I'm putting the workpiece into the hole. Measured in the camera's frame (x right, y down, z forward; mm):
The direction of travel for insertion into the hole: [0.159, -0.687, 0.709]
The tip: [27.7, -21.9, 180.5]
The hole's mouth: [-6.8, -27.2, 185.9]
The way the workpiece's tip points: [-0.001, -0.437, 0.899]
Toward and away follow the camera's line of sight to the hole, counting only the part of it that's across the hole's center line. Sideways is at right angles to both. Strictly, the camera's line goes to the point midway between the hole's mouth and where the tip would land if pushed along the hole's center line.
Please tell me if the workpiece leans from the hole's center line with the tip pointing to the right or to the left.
Left
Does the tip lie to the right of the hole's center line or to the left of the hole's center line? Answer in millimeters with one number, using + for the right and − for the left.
35.1
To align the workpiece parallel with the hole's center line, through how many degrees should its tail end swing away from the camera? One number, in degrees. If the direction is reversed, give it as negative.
19.2
